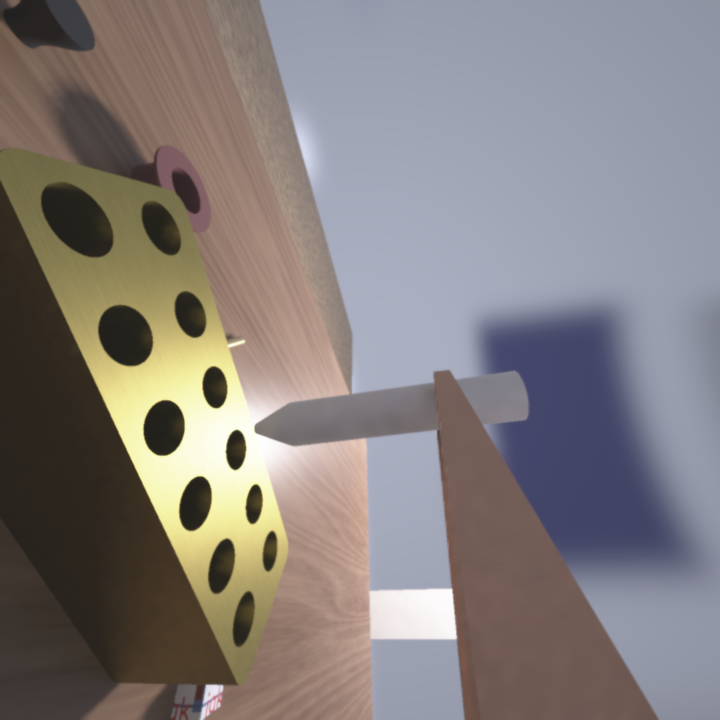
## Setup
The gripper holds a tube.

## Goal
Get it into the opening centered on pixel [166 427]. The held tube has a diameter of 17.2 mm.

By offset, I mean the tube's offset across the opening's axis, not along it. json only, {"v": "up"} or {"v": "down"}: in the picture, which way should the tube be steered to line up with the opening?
{"v": "up"}
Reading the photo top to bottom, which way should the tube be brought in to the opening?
Toward the top
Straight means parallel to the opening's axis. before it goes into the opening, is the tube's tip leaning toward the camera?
no
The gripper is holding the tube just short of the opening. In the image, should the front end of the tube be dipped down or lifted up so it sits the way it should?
up
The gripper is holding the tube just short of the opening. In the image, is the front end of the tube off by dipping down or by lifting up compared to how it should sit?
down
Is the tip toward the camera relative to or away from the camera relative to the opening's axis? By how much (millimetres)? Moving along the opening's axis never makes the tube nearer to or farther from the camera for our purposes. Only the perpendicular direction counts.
14.3 mm away
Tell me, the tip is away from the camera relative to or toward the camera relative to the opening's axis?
away
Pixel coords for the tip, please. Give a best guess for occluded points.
[256, 428]
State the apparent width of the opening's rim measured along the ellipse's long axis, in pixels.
57
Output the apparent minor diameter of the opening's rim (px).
42
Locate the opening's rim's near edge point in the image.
[142, 429]
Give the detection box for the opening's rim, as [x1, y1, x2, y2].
[142, 399, 185, 456]
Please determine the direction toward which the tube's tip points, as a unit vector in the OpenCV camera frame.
[-0.98, 0.15, 0.15]
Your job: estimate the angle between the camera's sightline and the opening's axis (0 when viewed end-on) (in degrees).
50
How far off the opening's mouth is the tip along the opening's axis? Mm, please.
28.1 mm
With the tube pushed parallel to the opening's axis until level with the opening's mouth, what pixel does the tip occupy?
[192, 434]
